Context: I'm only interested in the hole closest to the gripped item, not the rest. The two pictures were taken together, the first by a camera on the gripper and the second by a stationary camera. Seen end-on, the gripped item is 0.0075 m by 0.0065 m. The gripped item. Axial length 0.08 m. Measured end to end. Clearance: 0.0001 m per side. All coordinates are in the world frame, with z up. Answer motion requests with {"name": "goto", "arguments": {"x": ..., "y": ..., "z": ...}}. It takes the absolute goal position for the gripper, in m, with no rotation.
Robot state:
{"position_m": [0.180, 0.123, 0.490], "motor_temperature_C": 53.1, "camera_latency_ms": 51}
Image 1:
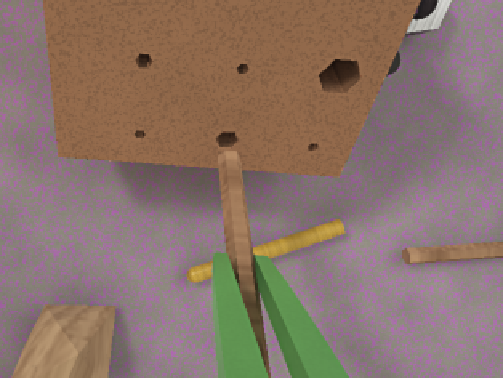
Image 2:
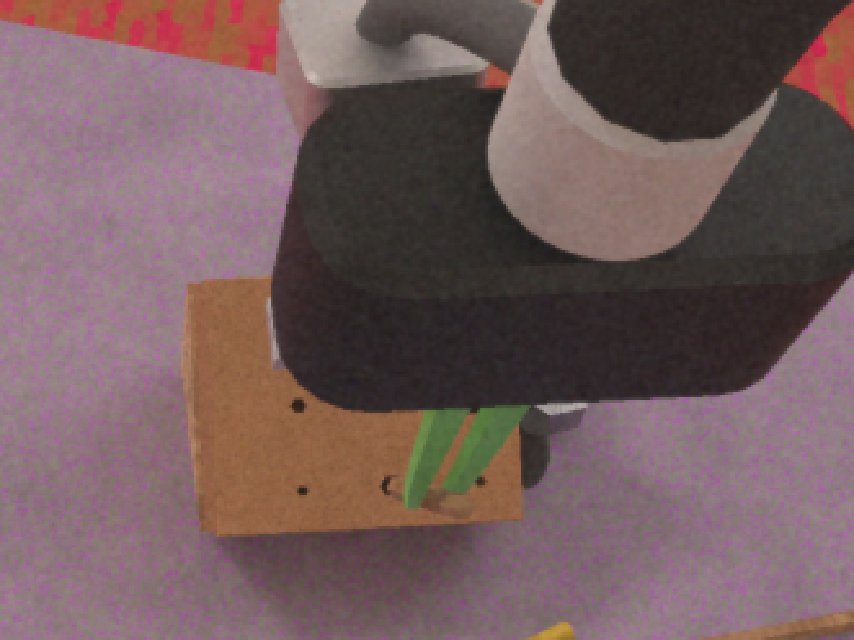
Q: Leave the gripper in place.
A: {"name": "goto", "arguments": {"x": 0.180, "y": 0.123, "z": 0.490}}
